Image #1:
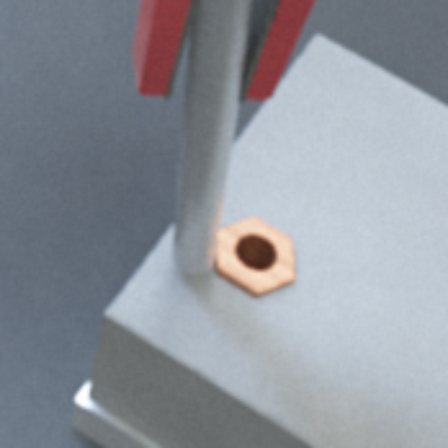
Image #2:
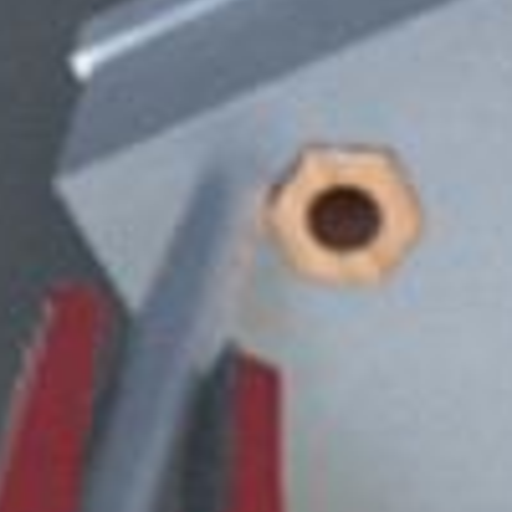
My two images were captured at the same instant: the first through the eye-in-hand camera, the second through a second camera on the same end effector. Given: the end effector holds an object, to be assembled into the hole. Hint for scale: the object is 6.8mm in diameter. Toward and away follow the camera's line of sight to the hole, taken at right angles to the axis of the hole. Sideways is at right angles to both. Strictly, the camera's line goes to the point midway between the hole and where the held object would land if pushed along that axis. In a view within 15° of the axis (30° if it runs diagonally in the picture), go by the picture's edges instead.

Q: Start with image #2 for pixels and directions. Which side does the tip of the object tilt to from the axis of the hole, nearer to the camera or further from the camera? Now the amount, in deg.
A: further, 3°

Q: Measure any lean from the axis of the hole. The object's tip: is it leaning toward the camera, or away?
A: away

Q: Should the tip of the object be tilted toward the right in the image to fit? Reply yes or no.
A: no

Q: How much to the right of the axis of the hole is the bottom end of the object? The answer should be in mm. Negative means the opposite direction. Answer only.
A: -10.0

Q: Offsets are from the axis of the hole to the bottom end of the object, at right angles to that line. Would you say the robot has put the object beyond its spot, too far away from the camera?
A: No
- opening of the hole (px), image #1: (256, 252)
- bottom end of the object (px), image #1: (193, 255)
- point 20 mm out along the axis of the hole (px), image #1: (287, 172)
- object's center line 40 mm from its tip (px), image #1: (214, 72)
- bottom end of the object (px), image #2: (234, 183)
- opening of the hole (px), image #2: (344, 219)
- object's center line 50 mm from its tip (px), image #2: (126, 468)
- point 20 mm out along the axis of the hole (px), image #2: (342, 329)
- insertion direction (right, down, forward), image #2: [0.05, -0.53, 0.85]
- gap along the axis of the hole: 0.5 mm
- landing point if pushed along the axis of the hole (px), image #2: (234, 180)
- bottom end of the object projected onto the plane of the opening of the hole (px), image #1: (192, 257)

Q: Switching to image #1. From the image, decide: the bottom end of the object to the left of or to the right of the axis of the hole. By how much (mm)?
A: left, 9.1 mm
